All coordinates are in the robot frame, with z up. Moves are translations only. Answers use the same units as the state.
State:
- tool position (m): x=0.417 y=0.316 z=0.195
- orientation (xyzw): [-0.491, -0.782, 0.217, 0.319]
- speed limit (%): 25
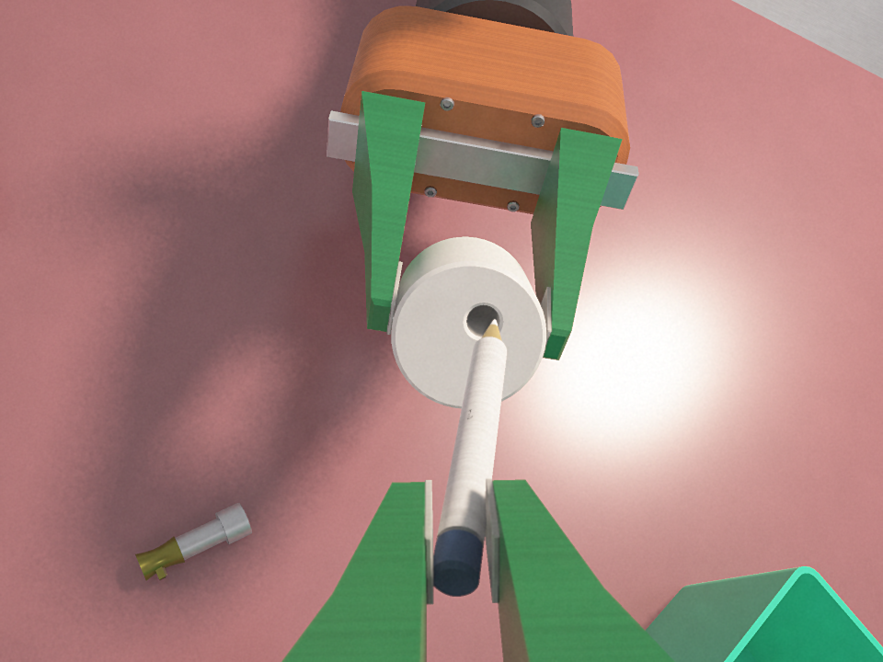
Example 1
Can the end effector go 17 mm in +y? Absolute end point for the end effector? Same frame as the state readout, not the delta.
x=0.417 y=0.333 z=0.195
